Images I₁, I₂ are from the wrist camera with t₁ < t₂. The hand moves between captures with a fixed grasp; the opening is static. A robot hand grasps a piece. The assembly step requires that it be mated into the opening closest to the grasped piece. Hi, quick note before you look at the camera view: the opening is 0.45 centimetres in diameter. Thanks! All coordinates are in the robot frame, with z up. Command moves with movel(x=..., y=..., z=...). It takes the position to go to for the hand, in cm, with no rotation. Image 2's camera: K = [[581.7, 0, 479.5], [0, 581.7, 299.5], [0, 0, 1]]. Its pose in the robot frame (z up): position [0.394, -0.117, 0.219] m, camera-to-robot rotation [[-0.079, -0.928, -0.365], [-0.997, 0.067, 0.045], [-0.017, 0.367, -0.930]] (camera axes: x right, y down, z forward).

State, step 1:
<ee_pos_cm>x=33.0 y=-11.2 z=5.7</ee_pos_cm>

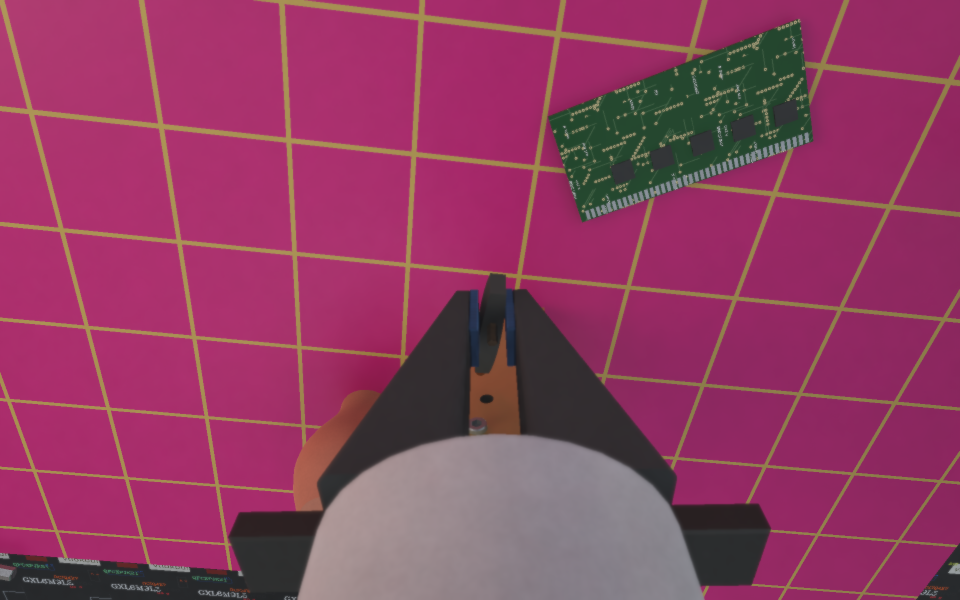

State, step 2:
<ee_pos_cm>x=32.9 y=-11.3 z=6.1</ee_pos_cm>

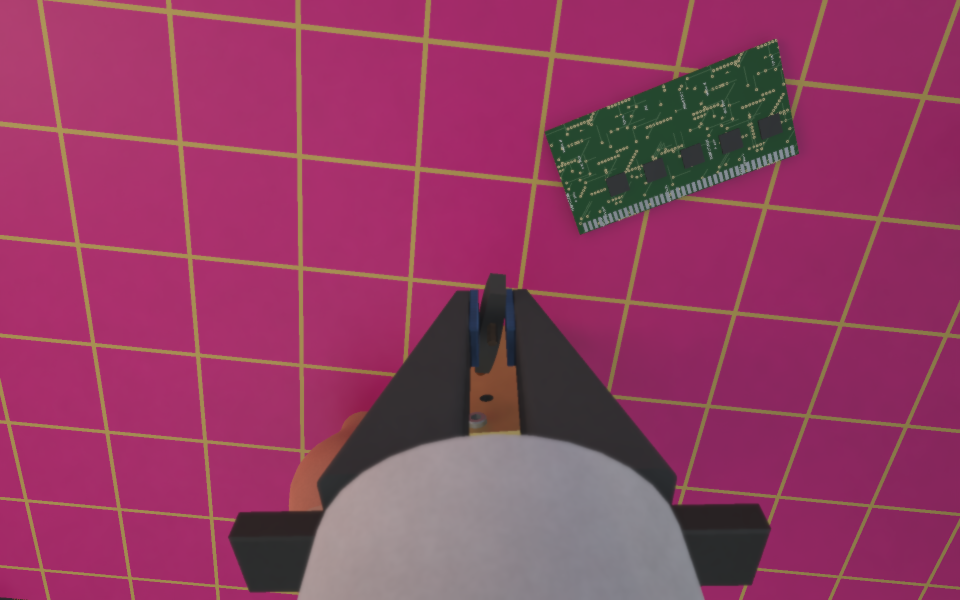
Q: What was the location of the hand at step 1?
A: x=33.0 y=-11.2 z=5.7
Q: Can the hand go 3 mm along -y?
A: movel(x=32.9, y=-11.6, z=6.1)
